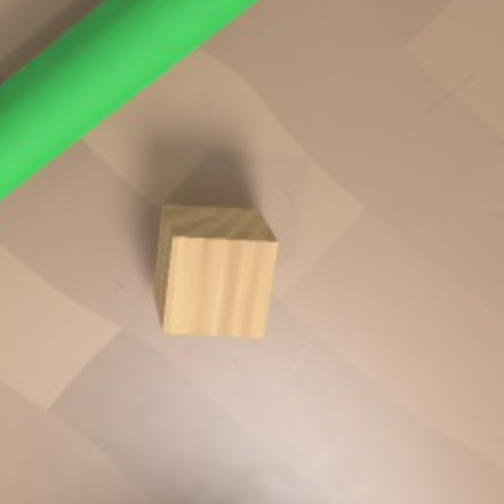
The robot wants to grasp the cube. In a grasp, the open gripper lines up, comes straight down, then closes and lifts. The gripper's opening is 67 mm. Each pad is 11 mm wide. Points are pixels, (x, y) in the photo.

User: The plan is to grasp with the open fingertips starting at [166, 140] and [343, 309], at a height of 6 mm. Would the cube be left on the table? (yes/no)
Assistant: yes
